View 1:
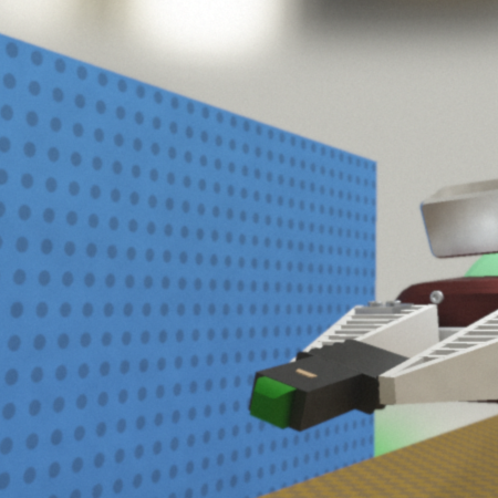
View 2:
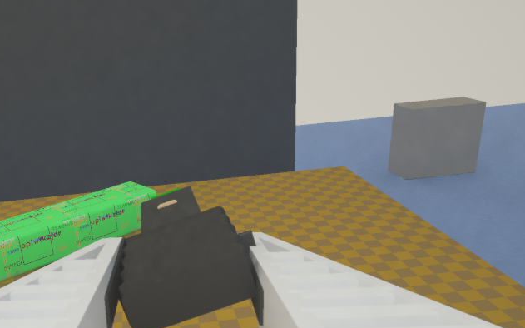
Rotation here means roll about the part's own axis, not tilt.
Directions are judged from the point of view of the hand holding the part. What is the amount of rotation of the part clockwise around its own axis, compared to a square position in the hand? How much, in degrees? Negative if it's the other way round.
-17
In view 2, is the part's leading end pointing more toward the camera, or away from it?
away
